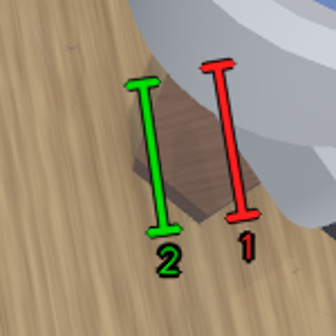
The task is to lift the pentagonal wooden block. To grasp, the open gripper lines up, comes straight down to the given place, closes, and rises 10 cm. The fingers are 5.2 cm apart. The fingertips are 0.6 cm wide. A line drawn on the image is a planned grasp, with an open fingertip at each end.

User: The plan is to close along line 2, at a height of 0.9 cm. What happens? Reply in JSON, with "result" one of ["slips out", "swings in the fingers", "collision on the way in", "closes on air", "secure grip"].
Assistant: {"result": "slips out"}
